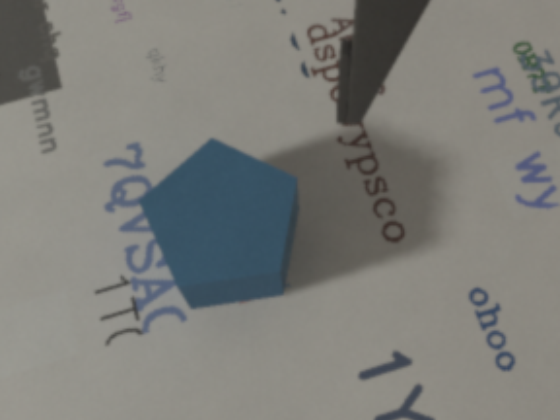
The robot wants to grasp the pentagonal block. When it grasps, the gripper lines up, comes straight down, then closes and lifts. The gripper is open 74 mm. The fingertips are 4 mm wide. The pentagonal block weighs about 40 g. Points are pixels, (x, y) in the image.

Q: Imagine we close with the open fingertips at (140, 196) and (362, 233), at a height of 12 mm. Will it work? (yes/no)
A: yes
